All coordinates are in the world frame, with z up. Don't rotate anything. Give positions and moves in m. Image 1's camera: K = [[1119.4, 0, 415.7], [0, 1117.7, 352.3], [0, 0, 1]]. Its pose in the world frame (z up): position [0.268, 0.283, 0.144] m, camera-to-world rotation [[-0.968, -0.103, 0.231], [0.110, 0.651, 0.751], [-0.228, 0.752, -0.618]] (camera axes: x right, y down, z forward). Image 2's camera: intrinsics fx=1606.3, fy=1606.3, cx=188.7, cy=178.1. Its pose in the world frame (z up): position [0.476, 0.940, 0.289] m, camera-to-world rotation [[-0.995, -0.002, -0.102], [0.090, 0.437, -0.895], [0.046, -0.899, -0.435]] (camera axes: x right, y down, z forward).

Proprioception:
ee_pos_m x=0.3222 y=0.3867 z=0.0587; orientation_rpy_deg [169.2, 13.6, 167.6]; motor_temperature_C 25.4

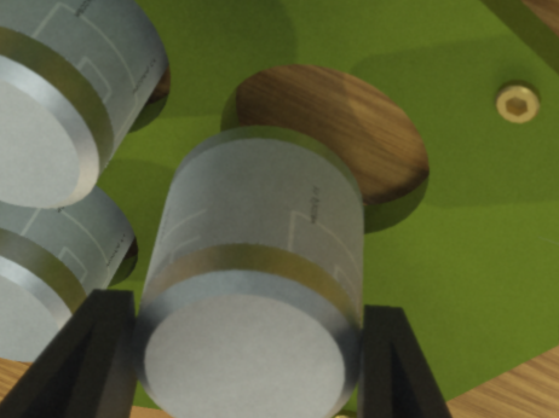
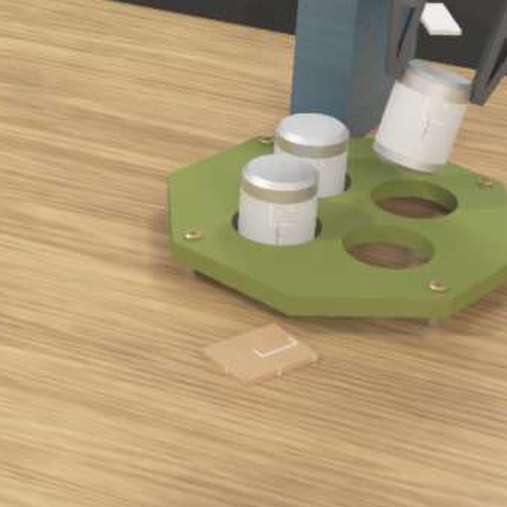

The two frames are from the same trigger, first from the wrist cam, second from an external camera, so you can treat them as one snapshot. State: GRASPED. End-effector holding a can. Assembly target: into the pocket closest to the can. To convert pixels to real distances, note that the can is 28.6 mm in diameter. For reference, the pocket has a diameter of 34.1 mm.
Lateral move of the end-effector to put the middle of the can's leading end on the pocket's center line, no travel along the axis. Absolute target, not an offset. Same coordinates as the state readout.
x=0.3180 y=0.3890 z=0.0587
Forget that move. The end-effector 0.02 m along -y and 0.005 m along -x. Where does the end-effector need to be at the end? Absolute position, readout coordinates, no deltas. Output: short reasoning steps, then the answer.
Now at x=0.3222 y=0.3867 z=0.0587
Move by x=-0.0050 y=-0.0200 z=0.0000
x: 0.3222 - 0.0050 = 0.3172
y: 0.3867 - 0.0200 = 0.3667
z: 0.0587 + 0.0000 = 0.0587
Final answer: x=0.3172 y=0.3667 z=0.0587
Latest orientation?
[169.2, 13.6, 167.6]
